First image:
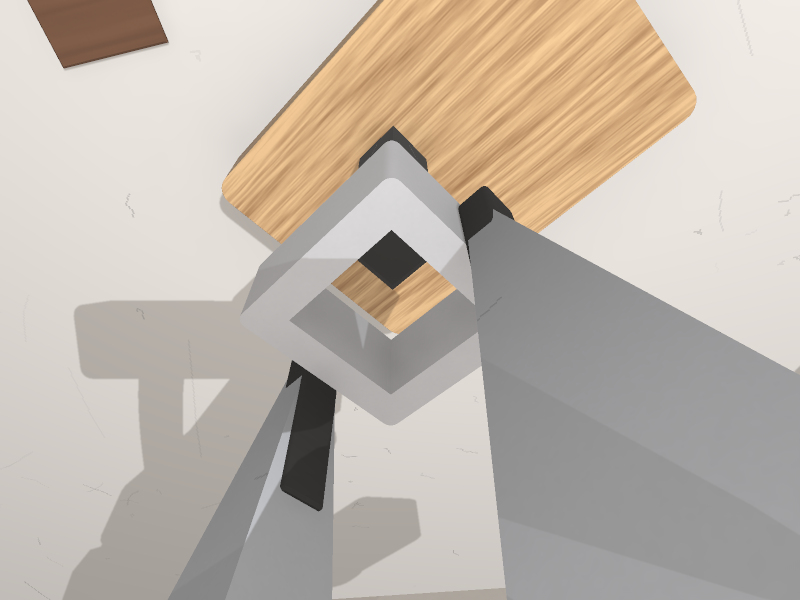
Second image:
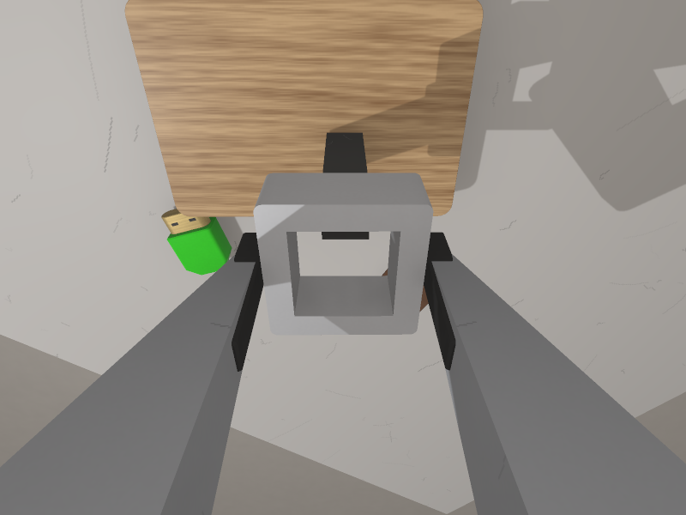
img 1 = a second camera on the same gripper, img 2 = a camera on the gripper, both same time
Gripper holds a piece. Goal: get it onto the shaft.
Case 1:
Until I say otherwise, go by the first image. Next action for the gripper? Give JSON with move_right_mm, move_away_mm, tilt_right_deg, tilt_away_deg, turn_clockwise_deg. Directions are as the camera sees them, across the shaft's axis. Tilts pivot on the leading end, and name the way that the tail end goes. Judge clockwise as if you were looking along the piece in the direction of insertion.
{"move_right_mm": 0.3, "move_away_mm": 1.0, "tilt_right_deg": 0, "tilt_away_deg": 0, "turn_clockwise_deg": 0}
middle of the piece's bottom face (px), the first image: (391, 270)
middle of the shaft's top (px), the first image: (392, 255)
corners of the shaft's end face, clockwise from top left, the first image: (357, 255), (393, 223), (428, 255), (392, 285)
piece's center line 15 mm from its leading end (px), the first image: (391, 315)
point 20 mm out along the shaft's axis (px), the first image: (392, 311)
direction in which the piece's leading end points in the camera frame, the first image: [-0.01, -0.57, 0.82]
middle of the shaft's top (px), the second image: (345, 221)
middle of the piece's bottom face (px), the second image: (343, 238)
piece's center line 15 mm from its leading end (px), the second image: (343, 273)
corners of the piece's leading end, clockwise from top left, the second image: (264, 172), (421, 172), (408, 293), (279, 293)
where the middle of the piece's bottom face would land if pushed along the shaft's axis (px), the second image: (343, 224)
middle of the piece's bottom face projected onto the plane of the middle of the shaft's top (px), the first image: (391, 251)
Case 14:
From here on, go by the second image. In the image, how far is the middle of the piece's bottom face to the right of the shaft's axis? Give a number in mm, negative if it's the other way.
-0.5
